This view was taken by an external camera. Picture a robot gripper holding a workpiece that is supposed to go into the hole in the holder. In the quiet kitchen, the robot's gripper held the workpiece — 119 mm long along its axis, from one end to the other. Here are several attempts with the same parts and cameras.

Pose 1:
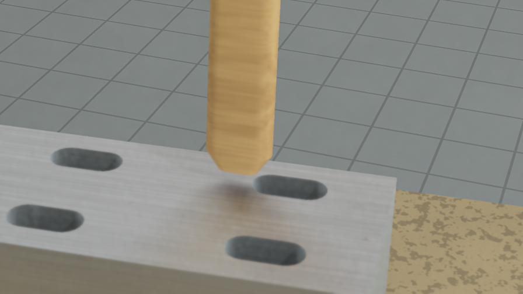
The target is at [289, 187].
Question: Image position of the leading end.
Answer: [238, 169]
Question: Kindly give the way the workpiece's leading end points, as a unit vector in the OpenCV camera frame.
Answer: [-0.04, 0.91, 0.41]

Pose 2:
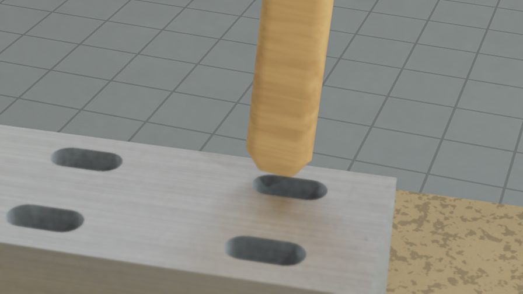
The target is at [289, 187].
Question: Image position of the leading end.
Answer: [276, 169]
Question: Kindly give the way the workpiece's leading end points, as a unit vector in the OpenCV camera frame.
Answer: [-0.10, 0.89, 0.45]

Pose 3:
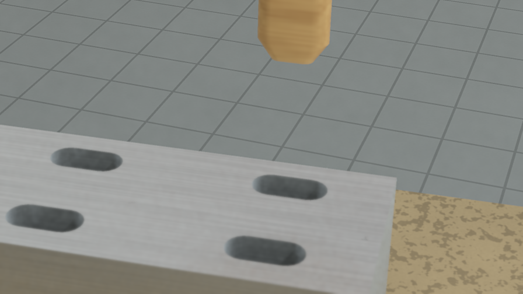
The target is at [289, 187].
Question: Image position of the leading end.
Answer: [292, 58]
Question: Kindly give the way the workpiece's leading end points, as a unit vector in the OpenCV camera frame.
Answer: [-0.02, 0.87, 0.50]

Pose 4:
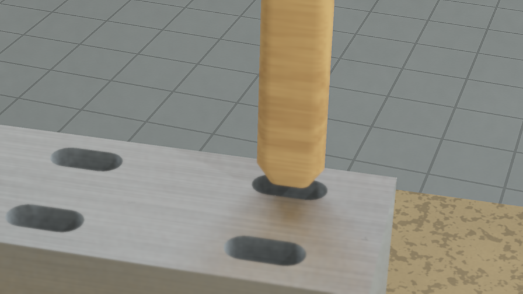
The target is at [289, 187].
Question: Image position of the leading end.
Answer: [289, 181]
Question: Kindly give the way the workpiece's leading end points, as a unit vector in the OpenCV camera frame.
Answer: [-0.02, 0.87, 0.49]

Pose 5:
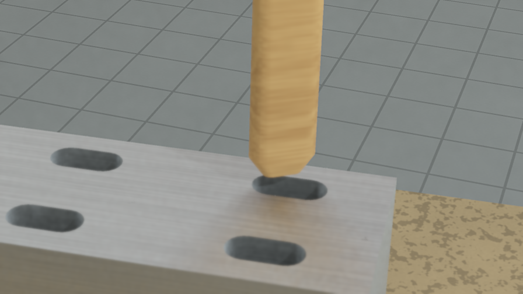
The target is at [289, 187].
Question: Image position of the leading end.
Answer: [281, 171]
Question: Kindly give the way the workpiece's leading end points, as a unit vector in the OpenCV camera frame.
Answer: [-0.03, 0.87, 0.49]

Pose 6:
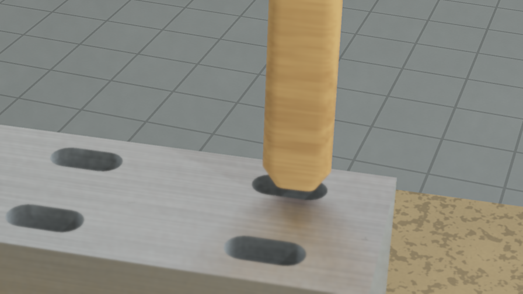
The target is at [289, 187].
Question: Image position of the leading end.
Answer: [295, 185]
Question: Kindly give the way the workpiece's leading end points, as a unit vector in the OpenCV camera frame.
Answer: [-0.03, 0.89, 0.46]

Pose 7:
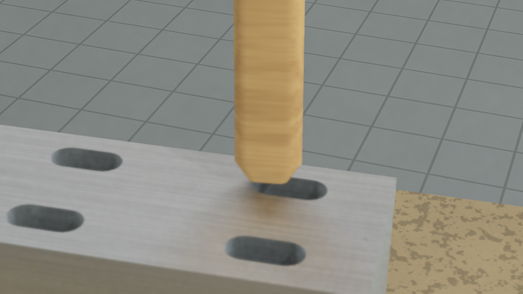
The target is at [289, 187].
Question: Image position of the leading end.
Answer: [268, 179]
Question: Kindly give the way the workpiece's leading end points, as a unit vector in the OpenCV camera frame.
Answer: [0.00, 0.92, 0.39]

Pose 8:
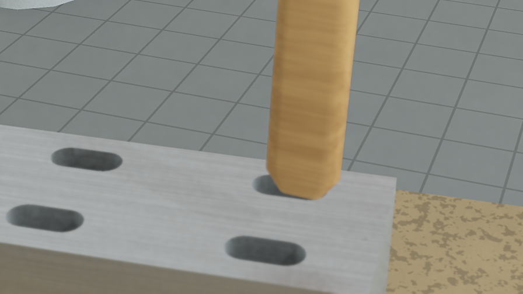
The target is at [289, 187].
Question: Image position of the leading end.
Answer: [301, 191]
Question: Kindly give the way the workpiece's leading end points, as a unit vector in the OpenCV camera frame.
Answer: [-0.06, 0.86, 0.50]
